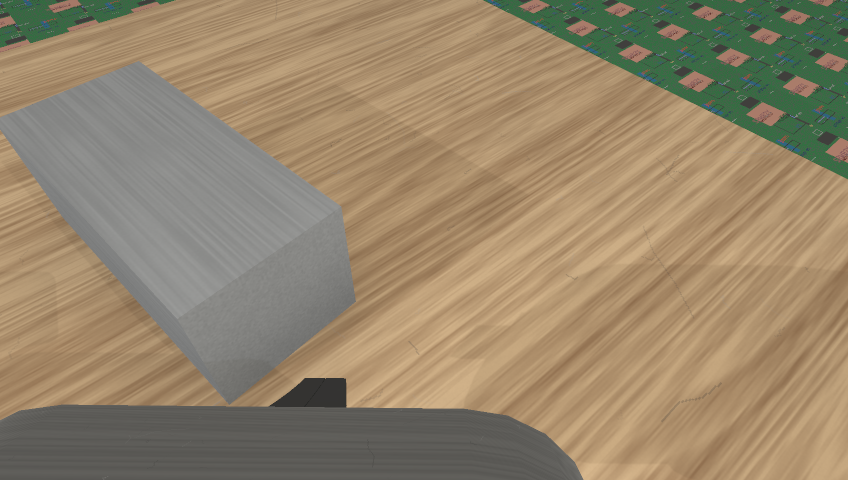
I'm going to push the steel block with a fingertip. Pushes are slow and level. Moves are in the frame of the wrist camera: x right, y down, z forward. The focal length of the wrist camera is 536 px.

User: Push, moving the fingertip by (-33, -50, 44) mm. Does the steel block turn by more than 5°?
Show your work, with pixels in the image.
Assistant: The push goes from (326, 390) to (252, 206).
In the image, it goes mostly up.
The center of mass is at (178, 212). Projected to the push's height, it's at (162, 178).
The push's line passes right of the center of mass.
Pushing up, right of the center of mass, turns it counterclockwise.
Answer: Yes
